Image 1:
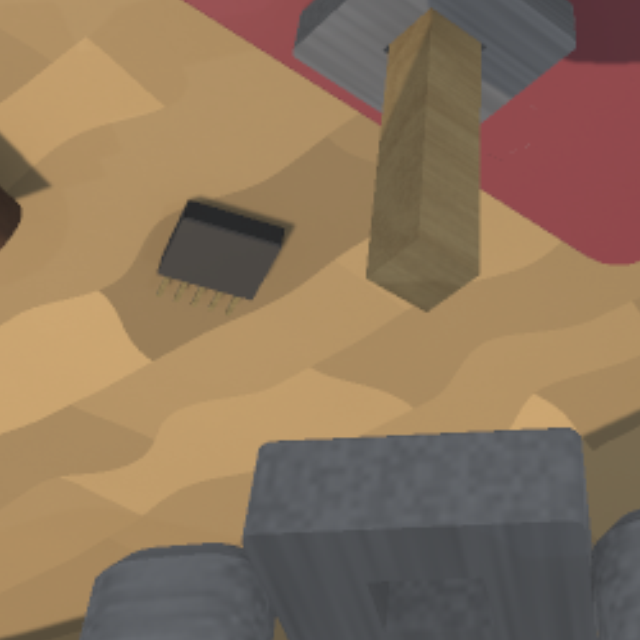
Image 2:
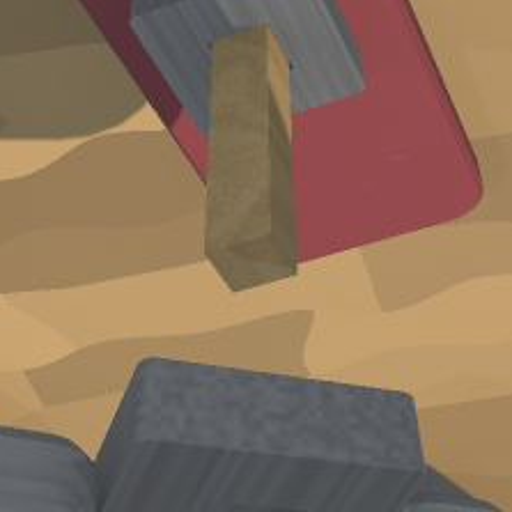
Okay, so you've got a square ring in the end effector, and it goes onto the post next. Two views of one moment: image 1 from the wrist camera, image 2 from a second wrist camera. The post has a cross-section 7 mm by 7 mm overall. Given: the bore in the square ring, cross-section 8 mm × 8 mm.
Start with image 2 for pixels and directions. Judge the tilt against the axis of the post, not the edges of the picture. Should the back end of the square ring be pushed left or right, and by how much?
Left, 2°

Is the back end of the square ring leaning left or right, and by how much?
Right, 2°

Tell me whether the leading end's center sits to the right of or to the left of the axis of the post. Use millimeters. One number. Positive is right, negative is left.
-1.0

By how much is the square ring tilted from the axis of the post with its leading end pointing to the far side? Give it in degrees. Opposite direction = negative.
1

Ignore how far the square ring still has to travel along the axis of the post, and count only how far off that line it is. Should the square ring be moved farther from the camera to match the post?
Yes
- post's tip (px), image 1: [422, 276]
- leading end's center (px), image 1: [438, 513]
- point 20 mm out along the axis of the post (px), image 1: [411, 496]
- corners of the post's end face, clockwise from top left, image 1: [365, 278], [418, 238], [479, 274], [426, 312]
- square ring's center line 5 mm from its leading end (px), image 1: [434, 583]
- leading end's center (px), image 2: [239, 450]
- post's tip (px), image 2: [251, 264]
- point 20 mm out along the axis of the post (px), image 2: [251, 462]
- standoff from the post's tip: 20.3 mm
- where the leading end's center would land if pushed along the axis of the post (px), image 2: [241, 247]
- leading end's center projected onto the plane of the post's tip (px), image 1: [445, 290]
